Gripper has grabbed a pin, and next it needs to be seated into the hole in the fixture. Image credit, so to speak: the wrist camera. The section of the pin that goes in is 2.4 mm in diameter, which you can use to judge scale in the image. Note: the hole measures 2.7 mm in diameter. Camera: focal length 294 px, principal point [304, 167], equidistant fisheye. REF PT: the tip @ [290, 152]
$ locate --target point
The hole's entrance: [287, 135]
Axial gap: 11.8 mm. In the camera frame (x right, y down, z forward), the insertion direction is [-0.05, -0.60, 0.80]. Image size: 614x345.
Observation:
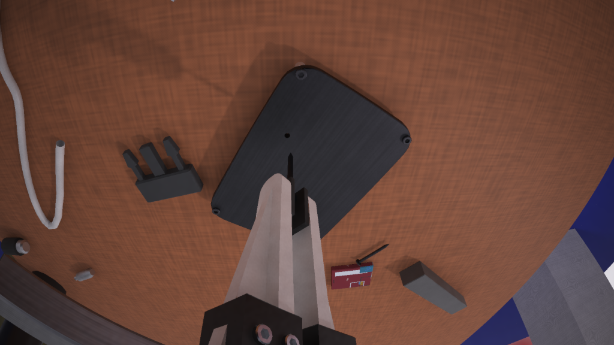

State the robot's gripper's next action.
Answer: Move the pin 1.6 mm left and 2.1 mm toward the camera. Then push it straight in.

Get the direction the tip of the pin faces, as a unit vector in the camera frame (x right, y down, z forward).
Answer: [-0.03, -0.60, 0.80]

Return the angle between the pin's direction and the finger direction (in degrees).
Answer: 0 degrees

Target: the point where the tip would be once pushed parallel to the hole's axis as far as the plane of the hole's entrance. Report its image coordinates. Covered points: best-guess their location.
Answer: [290, 139]

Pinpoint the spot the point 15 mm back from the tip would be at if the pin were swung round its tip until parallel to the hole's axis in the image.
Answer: [291, 173]
